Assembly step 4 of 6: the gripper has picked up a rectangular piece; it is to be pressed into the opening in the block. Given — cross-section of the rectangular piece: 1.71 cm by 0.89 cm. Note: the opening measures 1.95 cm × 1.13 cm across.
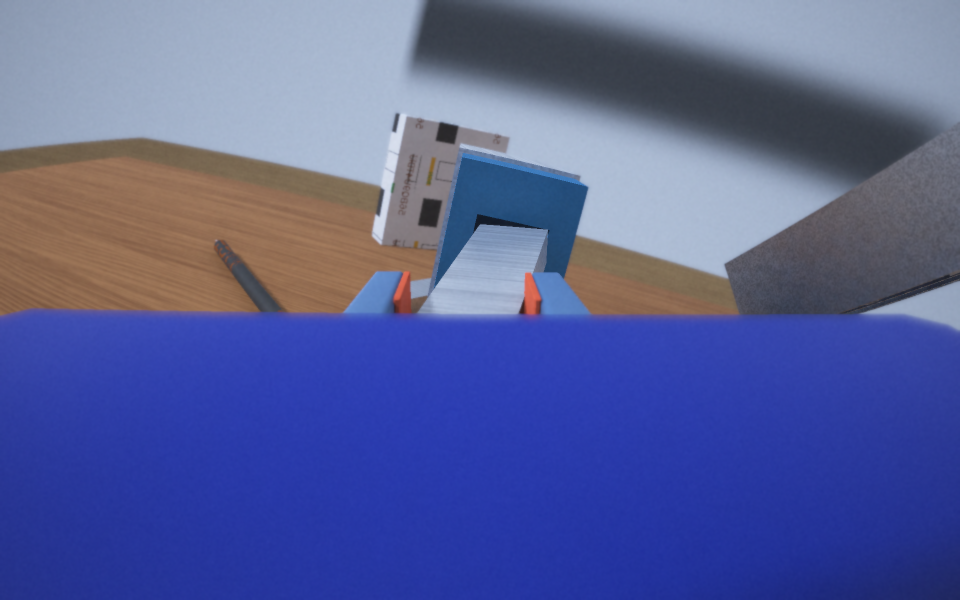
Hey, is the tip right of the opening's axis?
Yes
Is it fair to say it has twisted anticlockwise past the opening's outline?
Yes
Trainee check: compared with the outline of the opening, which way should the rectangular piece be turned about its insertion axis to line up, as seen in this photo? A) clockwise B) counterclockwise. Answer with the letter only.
A
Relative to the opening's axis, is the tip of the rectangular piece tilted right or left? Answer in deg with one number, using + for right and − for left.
14
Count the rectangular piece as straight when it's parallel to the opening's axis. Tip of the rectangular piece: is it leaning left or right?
Right.
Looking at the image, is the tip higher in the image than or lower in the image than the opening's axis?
Higher
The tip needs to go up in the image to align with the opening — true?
No
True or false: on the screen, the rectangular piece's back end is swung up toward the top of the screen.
False
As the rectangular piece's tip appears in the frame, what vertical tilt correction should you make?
Tip tilted down
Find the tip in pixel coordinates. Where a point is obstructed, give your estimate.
(513, 243)
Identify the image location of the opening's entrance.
(508, 242)
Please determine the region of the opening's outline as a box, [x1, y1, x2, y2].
[467, 213, 549, 270]
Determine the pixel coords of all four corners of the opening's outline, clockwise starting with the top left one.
(477, 213), (549, 230), (539, 270), (467, 255)
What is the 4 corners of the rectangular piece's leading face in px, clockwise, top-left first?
(482, 225), (546, 230), (544, 260), (482, 255)
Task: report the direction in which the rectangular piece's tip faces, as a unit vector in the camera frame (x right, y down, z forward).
[0.23, -0.44, 0.87]
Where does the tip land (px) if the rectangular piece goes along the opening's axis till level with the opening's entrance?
(511, 237)
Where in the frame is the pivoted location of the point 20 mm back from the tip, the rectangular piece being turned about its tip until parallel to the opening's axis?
(520, 263)
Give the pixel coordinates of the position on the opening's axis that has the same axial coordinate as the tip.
(510, 248)
